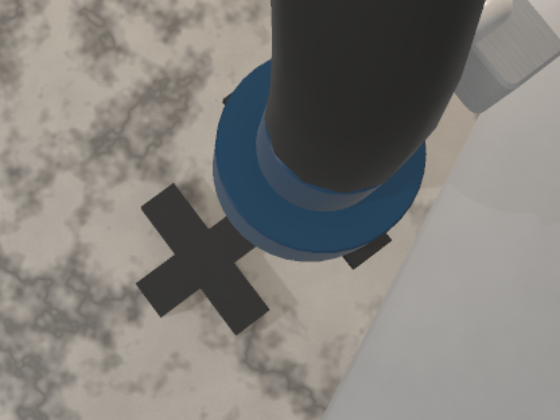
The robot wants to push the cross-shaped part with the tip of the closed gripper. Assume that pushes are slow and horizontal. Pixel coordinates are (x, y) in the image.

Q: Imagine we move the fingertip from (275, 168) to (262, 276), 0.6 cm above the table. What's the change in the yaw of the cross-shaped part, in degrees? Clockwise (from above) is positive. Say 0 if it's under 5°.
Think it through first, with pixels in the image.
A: In the image, it goes mostly down.
The center of mass is at (204, 259).
The push's line passes right of the center of mass.
Pushing down, right of the center of mass, turns it clockwise.
Answer: 31
